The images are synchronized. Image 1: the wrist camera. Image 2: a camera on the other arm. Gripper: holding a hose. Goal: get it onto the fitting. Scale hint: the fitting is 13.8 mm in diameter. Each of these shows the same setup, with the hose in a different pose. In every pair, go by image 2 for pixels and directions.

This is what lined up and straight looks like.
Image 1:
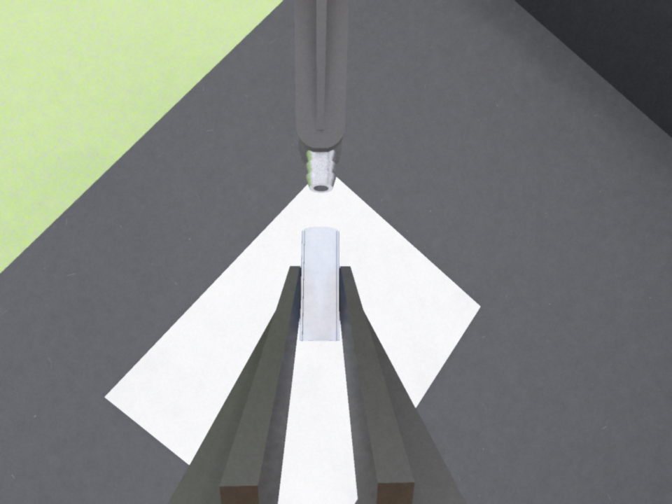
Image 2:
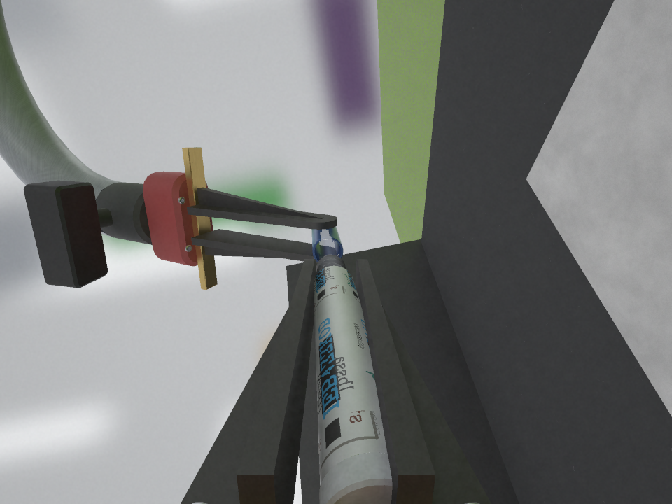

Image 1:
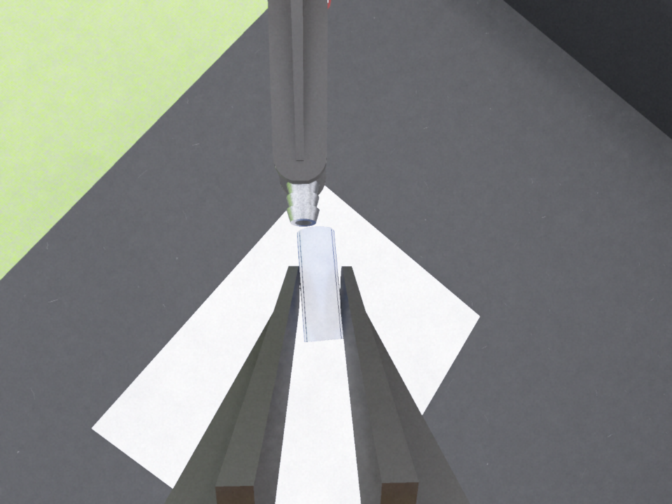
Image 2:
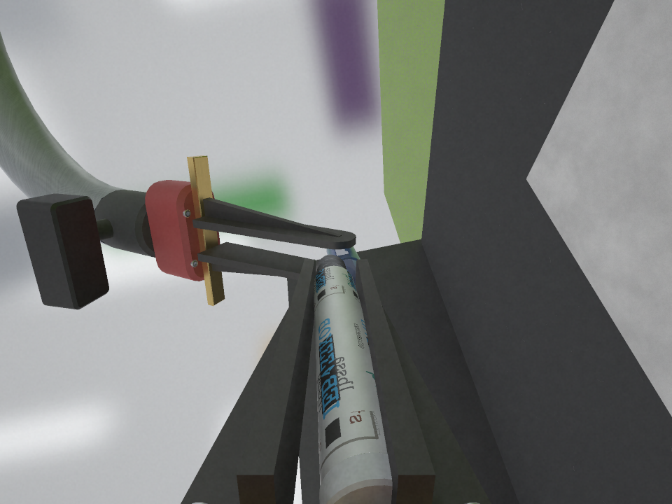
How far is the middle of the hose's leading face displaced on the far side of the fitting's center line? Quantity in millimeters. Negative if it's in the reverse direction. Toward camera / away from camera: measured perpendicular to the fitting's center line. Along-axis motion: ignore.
6.7

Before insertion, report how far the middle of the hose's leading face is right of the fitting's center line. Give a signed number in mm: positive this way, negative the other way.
7.6

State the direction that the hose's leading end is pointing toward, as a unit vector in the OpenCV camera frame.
[0.08, 0.26, -0.96]

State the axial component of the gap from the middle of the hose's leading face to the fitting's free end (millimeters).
1.2

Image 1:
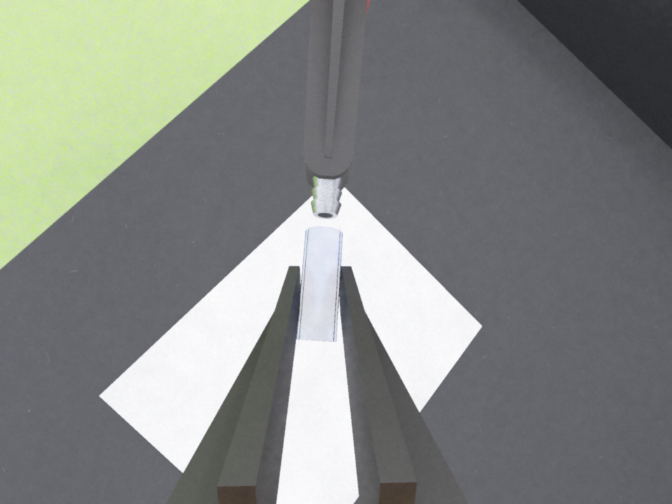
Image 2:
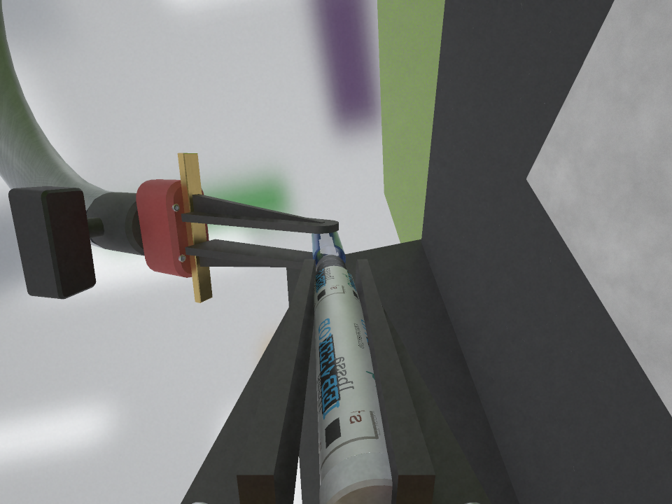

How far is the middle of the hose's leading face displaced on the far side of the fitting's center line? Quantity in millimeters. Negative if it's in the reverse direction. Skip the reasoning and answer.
0.1

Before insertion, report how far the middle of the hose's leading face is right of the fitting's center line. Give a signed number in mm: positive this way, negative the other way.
0.1

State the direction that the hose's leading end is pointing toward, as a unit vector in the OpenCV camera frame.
[0.08, 0.32, -0.94]

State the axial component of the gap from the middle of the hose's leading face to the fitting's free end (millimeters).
7.5
